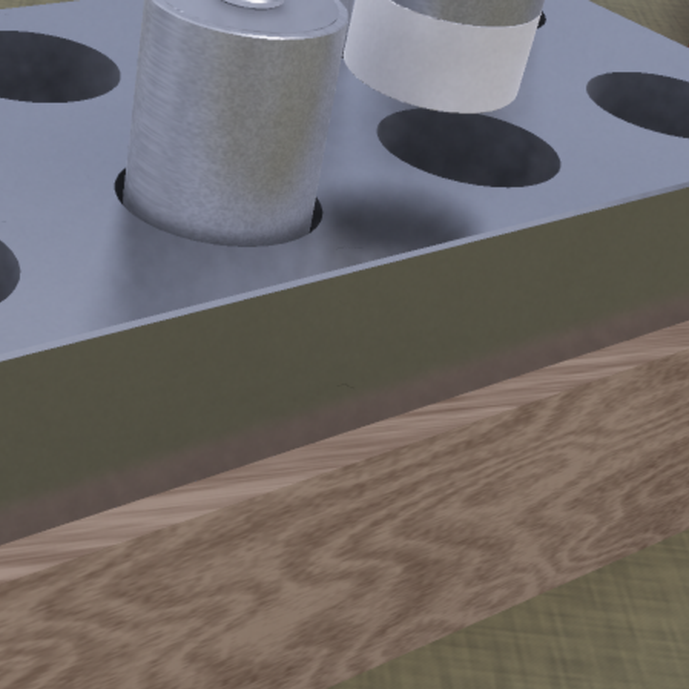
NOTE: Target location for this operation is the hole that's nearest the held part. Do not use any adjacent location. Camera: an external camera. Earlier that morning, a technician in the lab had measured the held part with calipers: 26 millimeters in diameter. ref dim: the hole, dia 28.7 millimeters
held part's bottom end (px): [429, 73]
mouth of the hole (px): [468, 146]
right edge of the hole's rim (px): [560, 165]
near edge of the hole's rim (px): [461, 182]
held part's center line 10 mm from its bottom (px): [447, 7]
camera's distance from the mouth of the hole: 25.8 cm
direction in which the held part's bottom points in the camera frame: [-0.17, 0.75, 0.64]
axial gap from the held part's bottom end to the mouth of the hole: 11.9 mm
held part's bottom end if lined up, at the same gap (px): [486, 70]
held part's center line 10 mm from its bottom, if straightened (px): [444, 5]
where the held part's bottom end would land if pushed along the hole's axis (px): [413, 150]

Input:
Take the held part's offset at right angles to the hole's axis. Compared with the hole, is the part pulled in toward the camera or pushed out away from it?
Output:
Pulled in

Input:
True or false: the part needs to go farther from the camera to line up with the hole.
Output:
True

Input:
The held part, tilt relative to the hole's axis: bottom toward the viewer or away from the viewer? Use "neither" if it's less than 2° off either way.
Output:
away

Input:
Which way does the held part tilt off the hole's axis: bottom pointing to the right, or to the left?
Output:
left

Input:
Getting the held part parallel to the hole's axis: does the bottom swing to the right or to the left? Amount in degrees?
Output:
2° right
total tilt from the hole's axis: 3°
